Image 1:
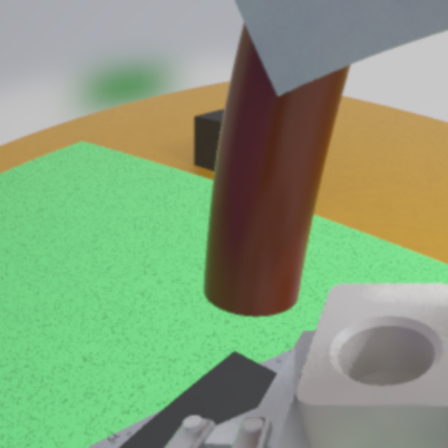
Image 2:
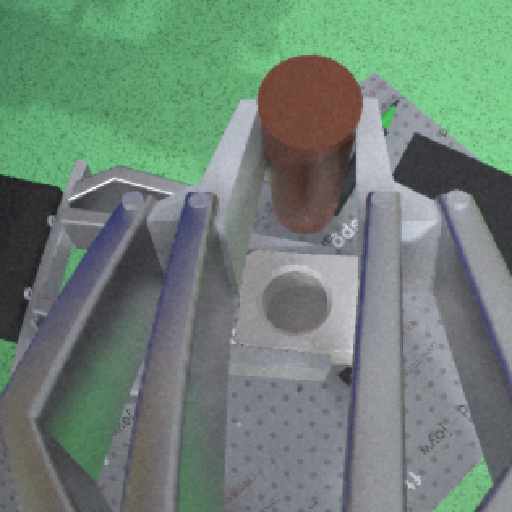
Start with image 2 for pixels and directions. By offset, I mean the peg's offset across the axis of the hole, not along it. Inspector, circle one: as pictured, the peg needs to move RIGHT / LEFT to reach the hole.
Left
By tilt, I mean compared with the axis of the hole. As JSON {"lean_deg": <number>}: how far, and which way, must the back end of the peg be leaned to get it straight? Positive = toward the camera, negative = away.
{"lean_deg": -16}
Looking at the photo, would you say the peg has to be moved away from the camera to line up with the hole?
No
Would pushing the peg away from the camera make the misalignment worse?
Yes
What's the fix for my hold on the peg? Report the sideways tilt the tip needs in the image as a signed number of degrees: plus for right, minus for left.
2°
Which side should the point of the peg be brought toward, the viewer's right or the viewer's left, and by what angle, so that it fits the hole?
The viewer's right, 2°
